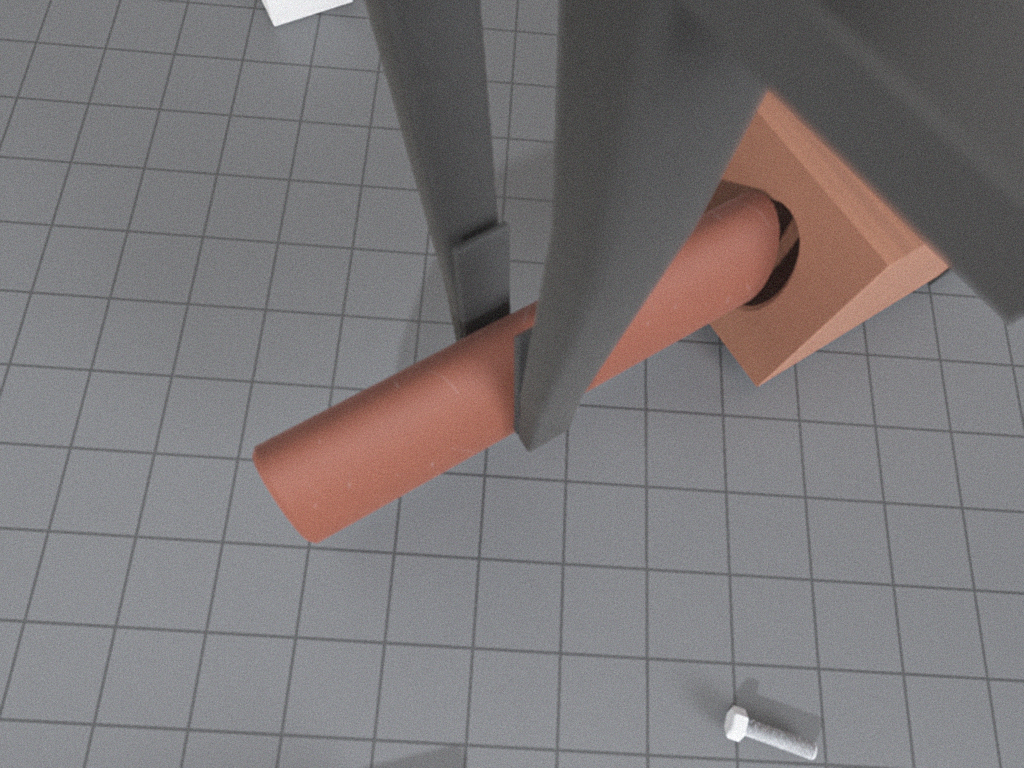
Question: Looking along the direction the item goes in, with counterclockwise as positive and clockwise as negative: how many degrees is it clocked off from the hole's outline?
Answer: 6°

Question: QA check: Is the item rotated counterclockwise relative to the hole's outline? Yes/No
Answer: Yes

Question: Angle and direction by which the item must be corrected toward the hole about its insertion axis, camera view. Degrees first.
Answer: 6° clockwise

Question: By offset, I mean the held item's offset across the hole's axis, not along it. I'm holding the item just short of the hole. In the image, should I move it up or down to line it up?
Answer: down
